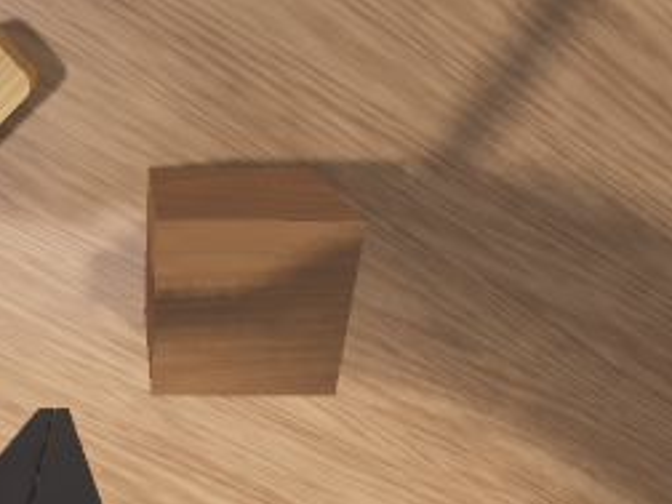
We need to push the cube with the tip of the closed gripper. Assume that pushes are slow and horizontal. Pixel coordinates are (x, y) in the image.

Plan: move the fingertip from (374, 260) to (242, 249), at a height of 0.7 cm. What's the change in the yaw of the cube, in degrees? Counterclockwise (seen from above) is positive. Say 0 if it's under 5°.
0
